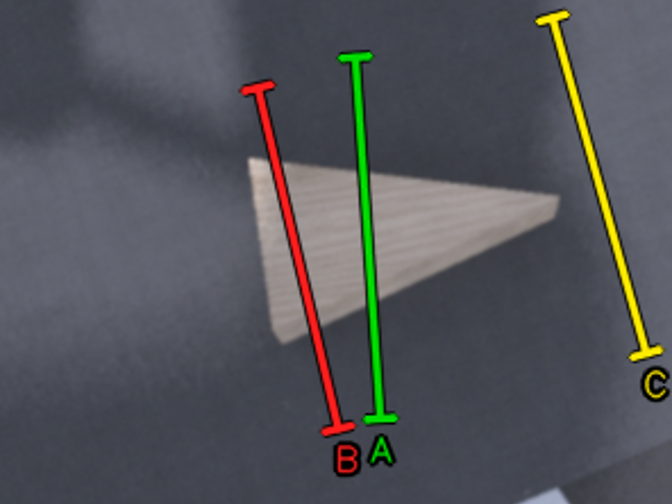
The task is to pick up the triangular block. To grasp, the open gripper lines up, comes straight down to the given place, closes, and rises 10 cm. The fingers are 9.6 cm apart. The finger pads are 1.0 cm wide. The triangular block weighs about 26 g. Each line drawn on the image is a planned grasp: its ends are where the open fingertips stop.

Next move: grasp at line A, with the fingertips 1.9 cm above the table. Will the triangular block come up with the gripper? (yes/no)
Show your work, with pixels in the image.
Open fingertips: [355, 57] and [380, 418]
Way in: clear.
The fingers overlap it by 0.6 cm from their tips.
Width at the pads: 3.1 cm
Once gripped, the pads press on it about 15° from head-on.
Weight: about 26 g
Center of mass: [363, 237], 0.1 cm horizontally from the middle of where it's gripped
The pads can hold that.
Answer: yes
